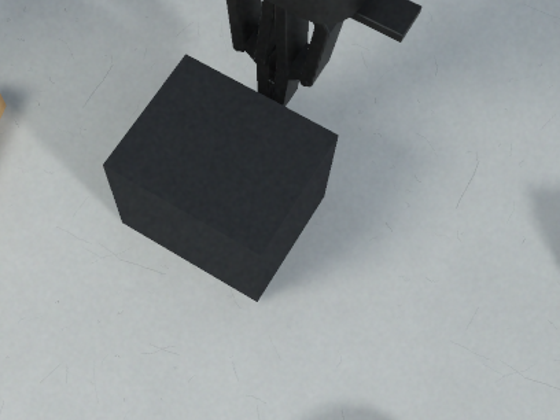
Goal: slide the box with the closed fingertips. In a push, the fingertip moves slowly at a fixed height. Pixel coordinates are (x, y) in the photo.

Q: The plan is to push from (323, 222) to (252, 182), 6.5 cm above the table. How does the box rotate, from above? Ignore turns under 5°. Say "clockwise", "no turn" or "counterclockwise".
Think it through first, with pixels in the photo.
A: In the photo, it goes mostly left.
The center of mass is at (222, 182). Projected to the push's height, it's at (222, 166).
The push's line passes through the center of mass.
Pushing left, through the center of mass, slides it with almost no turn.
Answer: no turn
